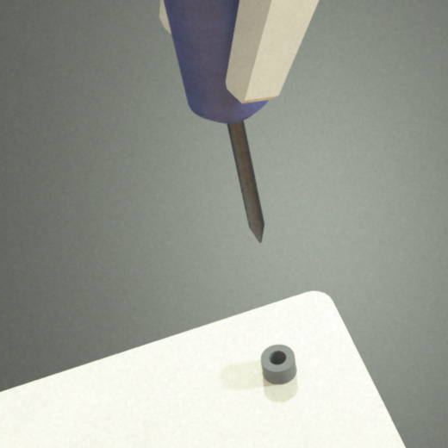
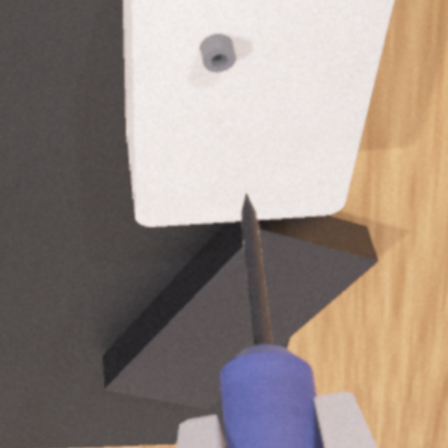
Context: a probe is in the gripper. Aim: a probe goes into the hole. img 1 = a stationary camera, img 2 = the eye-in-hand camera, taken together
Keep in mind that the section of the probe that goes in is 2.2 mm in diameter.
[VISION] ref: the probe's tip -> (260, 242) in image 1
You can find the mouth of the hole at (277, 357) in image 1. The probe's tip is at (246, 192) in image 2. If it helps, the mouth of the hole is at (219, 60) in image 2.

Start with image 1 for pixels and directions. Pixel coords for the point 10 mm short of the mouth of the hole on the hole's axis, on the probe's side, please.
(271, 317)

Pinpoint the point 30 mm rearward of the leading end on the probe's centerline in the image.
(224, 68)

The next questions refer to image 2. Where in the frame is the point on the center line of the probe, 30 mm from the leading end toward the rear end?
(270, 408)

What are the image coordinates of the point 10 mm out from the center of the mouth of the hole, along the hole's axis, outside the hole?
(229, 106)

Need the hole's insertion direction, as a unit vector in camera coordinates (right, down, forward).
[-0.04, -0.69, 0.72]

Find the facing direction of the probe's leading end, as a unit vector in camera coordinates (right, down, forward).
[0.04, -0.71, 0.70]

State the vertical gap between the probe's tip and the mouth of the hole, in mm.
26.4 mm

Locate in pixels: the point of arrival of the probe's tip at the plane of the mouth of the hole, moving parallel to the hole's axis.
(216, 60)

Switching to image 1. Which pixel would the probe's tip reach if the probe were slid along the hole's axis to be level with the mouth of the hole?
(277, 355)

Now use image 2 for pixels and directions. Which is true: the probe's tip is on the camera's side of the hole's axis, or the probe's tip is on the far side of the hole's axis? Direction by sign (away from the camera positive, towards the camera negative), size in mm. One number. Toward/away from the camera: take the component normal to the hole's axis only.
-0.2

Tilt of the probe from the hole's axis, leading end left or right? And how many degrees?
Right, 5°

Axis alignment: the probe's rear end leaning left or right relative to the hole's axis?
Left
